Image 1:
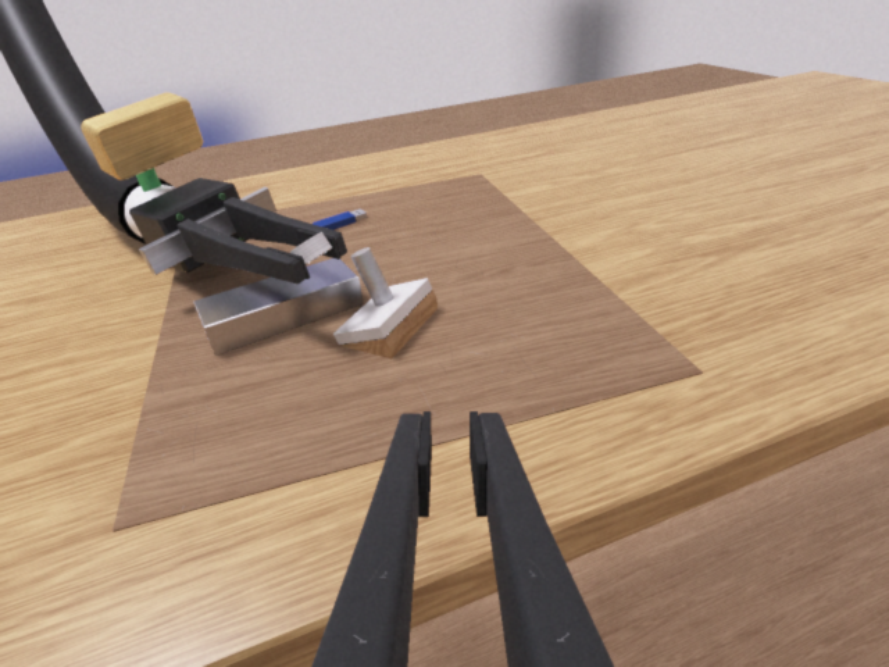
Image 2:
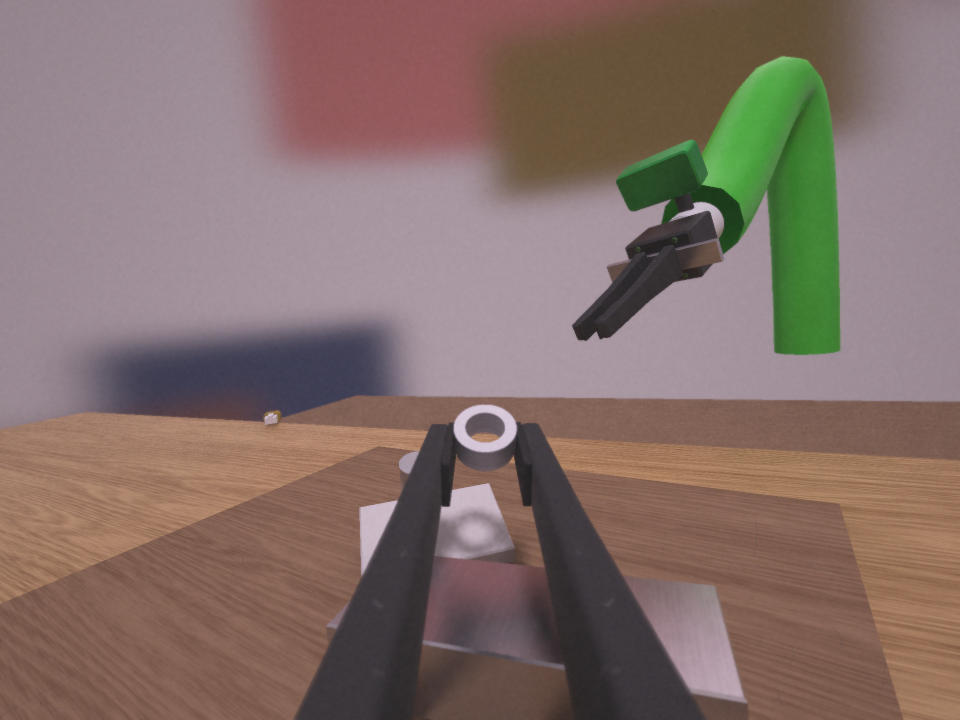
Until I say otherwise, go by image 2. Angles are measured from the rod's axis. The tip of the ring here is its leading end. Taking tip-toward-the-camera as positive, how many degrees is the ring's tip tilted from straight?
-12 degrees
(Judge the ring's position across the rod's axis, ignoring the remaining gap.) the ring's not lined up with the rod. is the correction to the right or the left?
to the left
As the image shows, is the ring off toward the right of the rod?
Yes
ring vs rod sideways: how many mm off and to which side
25.2 mm, right
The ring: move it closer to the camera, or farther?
Farther
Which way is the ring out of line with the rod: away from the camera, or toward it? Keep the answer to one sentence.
It is out of line toward the camera.
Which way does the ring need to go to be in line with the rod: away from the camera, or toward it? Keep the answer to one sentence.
It needs to go away from the camera.
